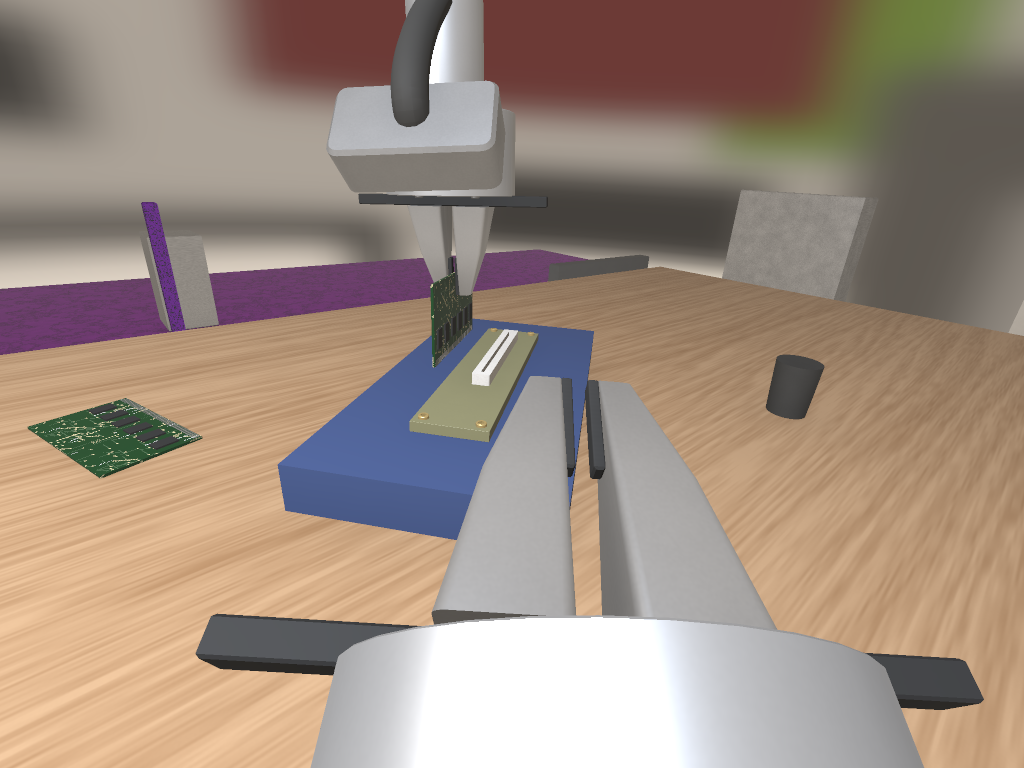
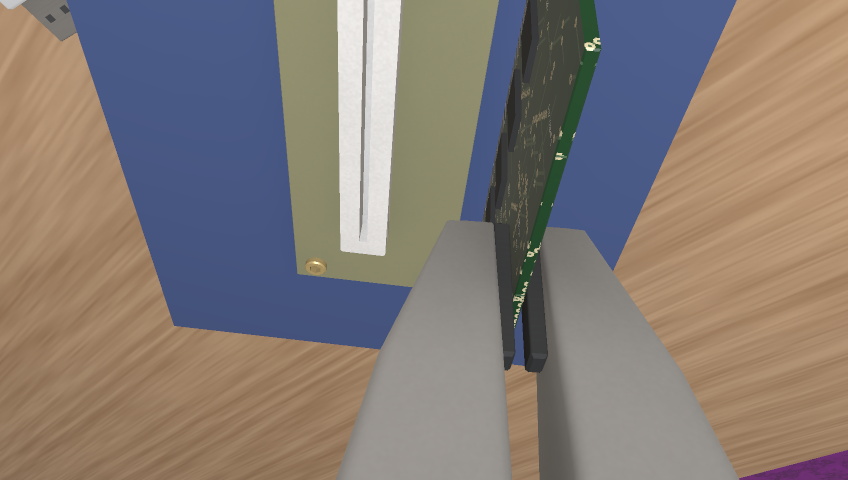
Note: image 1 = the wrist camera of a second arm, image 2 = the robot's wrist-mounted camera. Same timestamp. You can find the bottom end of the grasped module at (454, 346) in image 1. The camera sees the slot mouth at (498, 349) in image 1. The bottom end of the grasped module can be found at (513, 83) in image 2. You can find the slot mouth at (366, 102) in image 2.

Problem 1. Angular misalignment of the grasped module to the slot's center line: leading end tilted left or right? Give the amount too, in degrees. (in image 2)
1 deg left
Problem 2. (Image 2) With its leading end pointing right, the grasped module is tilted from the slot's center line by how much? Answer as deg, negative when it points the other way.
-1
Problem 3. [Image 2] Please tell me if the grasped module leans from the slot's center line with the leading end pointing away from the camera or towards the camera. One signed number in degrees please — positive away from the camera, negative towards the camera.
-1
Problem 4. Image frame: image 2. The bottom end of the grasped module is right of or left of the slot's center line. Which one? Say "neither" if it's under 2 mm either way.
right
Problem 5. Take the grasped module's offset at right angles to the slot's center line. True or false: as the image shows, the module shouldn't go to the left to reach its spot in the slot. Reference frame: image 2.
False
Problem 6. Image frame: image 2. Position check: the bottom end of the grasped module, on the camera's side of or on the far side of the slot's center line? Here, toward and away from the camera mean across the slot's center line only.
camera's side
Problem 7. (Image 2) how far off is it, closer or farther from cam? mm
closer, 10 mm
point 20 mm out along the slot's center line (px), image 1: (499, 321)
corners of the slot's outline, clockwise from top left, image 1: (508, 332), (511, 332), (484, 370), (481, 370)
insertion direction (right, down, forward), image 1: [-0.05, 0.92, 0.40]
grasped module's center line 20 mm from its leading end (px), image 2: (515, 159)
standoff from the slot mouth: 2 mm
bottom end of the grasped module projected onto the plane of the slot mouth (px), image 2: (513, 75)
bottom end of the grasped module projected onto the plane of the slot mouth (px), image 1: (454, 349)
